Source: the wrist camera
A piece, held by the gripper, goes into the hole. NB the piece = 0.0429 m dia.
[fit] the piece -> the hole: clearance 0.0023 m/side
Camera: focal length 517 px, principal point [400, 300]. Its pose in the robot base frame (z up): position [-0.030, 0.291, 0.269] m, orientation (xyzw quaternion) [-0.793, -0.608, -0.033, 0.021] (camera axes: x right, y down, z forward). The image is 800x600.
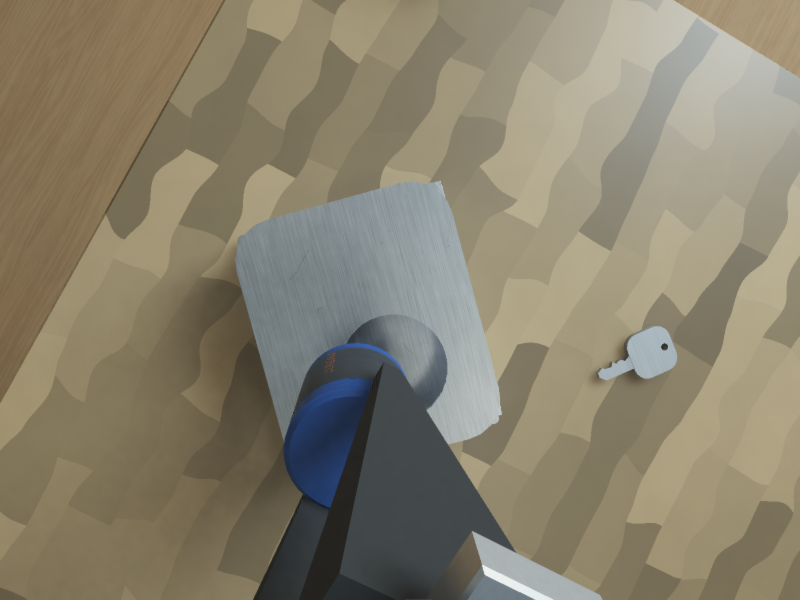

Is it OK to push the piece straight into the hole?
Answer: No. Swing the piece's tail end 5 deg left and 10 deg up in the image, pivoting on its leading end. Move the piece 14.5 mm right and 6.7 mm up in the image. Then guide it straight in.

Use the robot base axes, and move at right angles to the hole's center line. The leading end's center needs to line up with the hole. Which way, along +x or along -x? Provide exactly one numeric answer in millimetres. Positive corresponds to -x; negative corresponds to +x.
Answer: 2.7

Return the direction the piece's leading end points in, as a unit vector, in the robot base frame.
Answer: [-0.19, 0.07, -0.98]

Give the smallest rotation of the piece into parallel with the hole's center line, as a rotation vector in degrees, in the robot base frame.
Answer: [3, -11, -1]

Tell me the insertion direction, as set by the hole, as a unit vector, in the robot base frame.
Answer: [0.00, 0.12, -0.99]

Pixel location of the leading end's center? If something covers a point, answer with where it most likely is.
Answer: [355, 392]

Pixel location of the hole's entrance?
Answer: [393, 368]

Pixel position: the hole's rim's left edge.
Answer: [340, 367]

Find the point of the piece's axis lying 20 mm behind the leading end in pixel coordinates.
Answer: [354, 413]

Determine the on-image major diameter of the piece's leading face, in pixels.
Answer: 96

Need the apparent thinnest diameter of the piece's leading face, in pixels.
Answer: 89

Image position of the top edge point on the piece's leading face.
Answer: [355, 346]

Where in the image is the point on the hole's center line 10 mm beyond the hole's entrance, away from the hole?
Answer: [392, 372]

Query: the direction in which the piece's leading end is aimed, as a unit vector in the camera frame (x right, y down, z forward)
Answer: [-0.06, -0.21, 0.98]

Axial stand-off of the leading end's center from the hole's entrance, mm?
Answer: Can't tell exactly when looking along the axis: about 6 to 30 mm. A side view would help.

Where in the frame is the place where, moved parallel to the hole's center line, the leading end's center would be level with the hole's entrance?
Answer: [361, 383]

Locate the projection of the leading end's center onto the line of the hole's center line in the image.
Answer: [391, 376]
